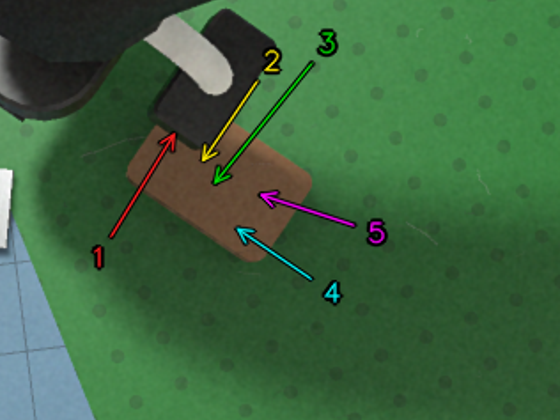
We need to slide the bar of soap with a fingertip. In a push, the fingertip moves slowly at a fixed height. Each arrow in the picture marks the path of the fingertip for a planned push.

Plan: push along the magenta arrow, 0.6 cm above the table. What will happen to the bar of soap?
It slides along with almost no turn.
